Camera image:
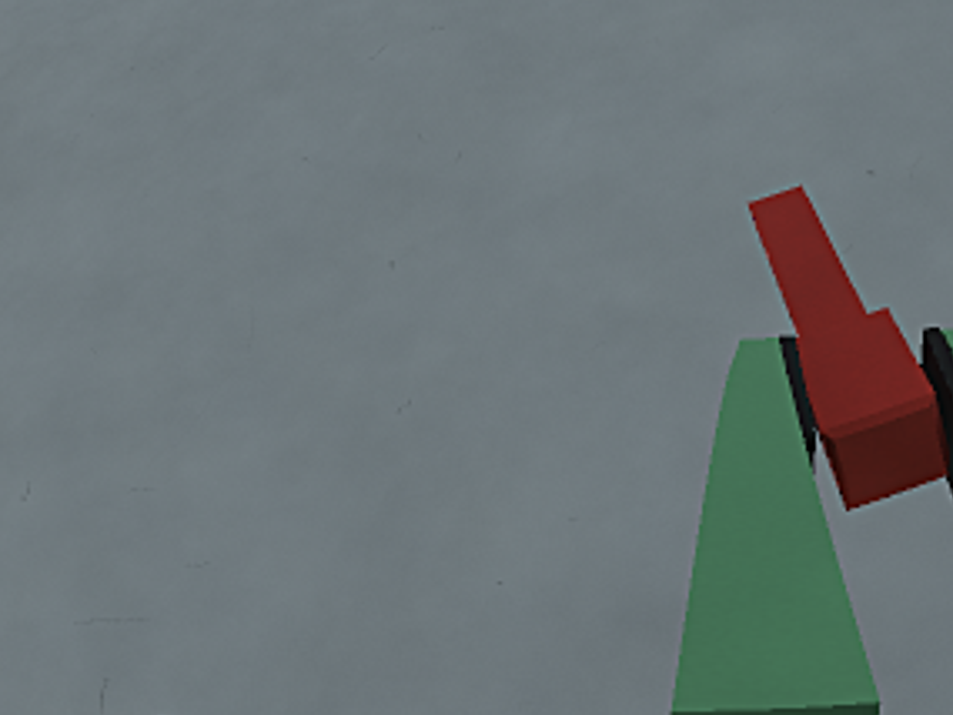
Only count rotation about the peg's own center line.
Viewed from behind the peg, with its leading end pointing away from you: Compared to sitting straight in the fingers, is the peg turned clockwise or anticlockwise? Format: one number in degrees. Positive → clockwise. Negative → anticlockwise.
-16
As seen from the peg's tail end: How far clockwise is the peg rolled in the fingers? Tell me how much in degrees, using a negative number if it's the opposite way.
-16
